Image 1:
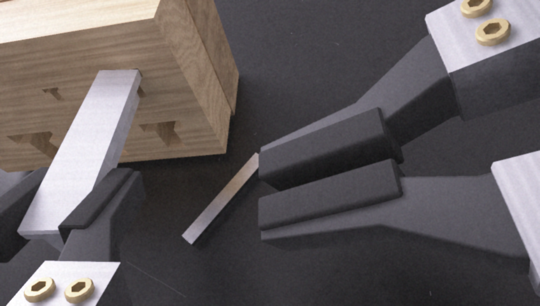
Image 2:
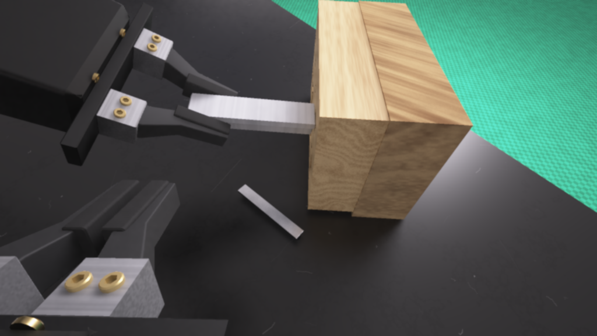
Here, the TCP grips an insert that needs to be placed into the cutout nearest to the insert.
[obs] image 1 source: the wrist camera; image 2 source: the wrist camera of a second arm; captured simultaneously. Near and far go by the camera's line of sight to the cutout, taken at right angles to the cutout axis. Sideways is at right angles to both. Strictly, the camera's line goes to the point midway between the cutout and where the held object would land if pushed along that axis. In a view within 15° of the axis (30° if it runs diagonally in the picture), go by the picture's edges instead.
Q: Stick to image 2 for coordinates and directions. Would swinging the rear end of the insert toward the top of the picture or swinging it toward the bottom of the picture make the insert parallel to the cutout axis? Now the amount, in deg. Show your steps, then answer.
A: Tip at [313, 122]
50 mm back along its center line: [238, 116]
If it were straight, that would be at [239, 117]
The difference has a component of 1.4 px toward the top of the picture
At about 1.52 px/mm, that's 1.4 / 1.52 = 0.9 mm
Its rear end leans asin(0.9 / 50) = 1° that way, so its tip points toward the bottom of the picture
Final answer: 1 deg down
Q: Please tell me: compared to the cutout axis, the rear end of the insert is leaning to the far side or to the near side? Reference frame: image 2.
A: Near side
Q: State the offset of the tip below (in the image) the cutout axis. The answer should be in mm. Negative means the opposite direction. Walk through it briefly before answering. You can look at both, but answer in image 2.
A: Tip at [313, 122], cutout at [314, 125]
Gap along the axis ≈ 1.3 mm
Pushed straight in, it lands at [315, 122]
Its miss has a component of 2.9 px toward the top of the picture
Scale that way ≈ 1.49 px/mm
Offset = 2.9 / 1.49 = 1.9 mm
Final answer: -1.9
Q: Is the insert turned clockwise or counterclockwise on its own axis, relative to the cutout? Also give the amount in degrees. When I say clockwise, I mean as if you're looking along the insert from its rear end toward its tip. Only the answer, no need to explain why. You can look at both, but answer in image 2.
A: 10 deg clockwise
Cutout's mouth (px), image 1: [130, 84]
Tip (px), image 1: [126, 84]
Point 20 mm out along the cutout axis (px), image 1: [118, 116]
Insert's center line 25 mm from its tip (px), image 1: [111, 121]
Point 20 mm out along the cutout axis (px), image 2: [285, 123]
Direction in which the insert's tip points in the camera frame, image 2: [0.99, 0.06, 0.11]
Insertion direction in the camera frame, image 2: [1.00, 0.06, 0.00]
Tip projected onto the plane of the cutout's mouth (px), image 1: [126, 82]
